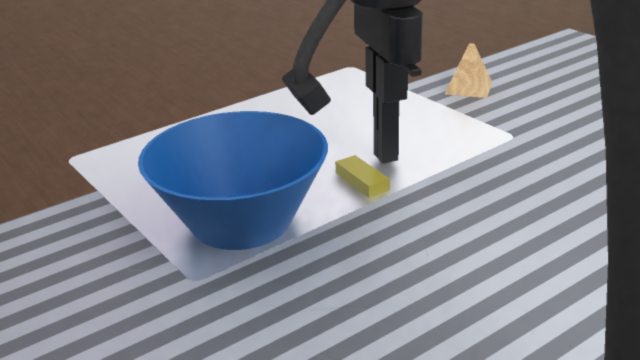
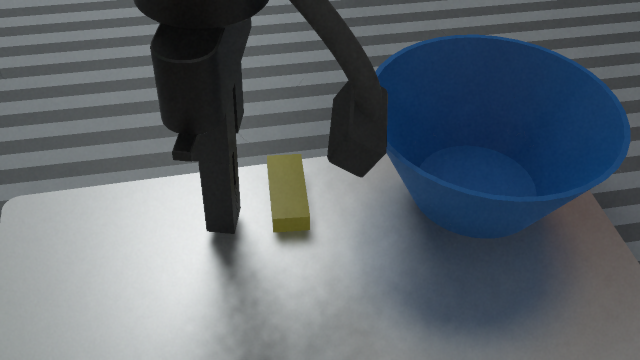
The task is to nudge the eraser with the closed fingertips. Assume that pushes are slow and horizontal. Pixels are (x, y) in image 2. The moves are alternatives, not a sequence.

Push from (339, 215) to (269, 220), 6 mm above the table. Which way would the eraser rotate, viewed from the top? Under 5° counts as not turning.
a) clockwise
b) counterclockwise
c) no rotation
a

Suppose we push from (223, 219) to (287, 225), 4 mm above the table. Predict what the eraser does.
It slides, and turns counterclockwise by about 30° (seen from above).

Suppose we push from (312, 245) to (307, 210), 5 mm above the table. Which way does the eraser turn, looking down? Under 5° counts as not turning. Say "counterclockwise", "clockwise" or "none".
counterclockwise
